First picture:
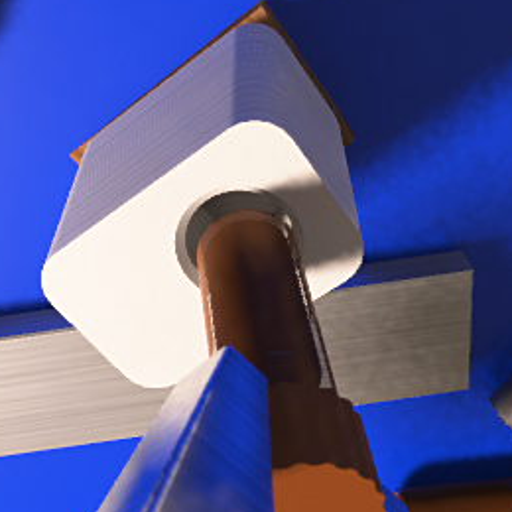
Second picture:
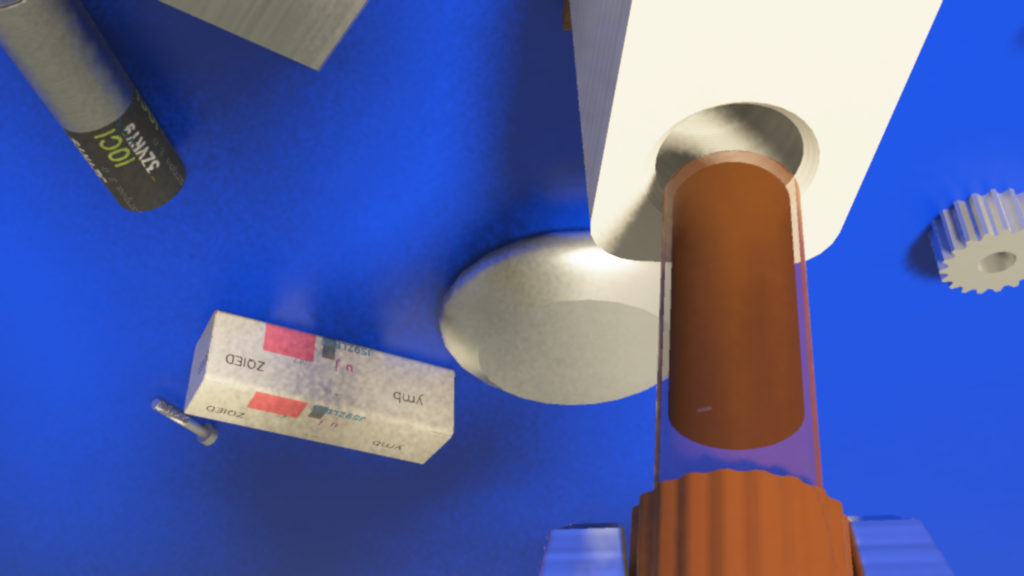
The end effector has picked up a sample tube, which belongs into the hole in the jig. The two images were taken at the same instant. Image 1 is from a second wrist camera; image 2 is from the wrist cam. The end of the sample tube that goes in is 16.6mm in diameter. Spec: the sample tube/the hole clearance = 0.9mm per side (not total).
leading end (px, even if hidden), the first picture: (246, 250)
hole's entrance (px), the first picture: (239, 246)
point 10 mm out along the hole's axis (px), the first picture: (239, 276)
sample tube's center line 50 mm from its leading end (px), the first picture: (290, 473)
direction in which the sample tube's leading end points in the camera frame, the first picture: [-0.12, -0.69, 0.72]
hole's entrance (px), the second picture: (730, 169)
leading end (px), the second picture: (730, 194)
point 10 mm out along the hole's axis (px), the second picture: (743, 227)
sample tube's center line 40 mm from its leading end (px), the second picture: (736, 481)
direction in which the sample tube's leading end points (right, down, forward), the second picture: [0.11, -0.78, 0.62]
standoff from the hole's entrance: 2.9 mm
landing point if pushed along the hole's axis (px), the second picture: (727, 177)
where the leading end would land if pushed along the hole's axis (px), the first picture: (246, 242)
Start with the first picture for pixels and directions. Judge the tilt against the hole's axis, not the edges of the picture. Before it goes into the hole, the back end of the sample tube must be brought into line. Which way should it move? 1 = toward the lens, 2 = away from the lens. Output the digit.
1
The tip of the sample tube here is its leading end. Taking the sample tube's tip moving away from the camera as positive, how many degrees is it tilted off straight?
-4°
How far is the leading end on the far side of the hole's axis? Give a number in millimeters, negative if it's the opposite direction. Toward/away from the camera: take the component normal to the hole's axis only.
-0.7
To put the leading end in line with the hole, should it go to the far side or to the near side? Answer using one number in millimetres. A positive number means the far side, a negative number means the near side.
0.7
